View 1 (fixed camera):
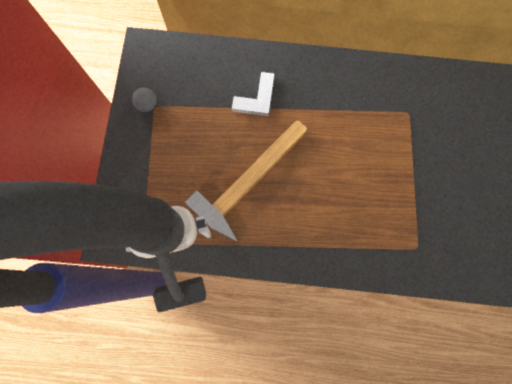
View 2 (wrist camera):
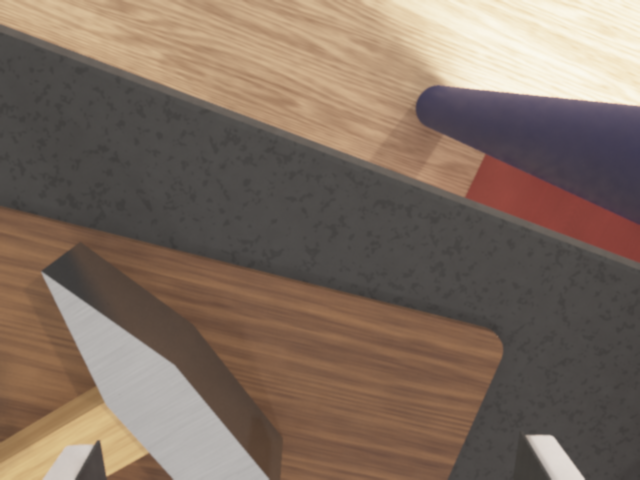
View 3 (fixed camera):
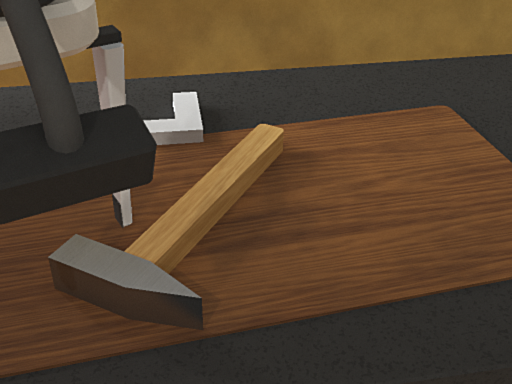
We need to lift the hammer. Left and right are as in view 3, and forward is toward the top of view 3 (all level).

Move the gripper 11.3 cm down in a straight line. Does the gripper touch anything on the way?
Yes
